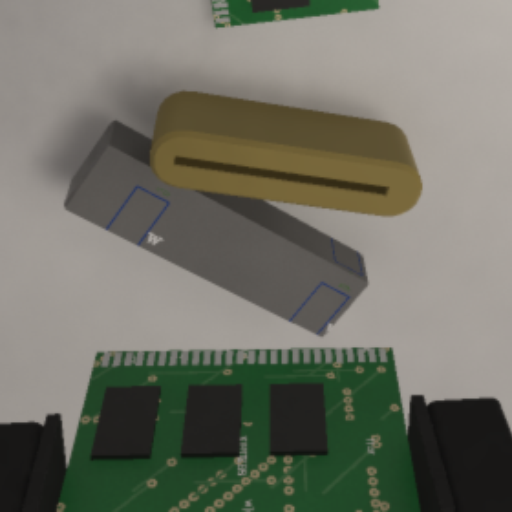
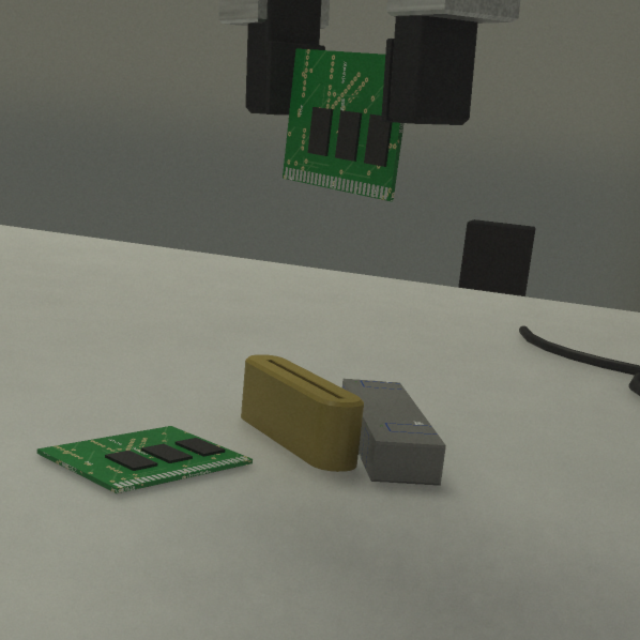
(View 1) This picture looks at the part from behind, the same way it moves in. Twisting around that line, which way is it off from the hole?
Counterclockwise.

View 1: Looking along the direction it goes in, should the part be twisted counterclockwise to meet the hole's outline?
No.

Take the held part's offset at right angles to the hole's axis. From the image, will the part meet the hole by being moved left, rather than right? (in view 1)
No

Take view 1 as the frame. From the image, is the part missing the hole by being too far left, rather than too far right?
Yes

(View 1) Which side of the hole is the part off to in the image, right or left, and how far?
Left, 9.7 mm

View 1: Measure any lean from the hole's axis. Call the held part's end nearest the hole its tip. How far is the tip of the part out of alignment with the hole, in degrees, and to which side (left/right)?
2 degrees, right

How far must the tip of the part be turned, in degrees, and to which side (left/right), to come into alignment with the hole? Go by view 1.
2 degrees, left

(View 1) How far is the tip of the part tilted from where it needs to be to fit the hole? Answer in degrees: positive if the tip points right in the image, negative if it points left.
+2°

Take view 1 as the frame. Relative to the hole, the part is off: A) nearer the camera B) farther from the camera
A
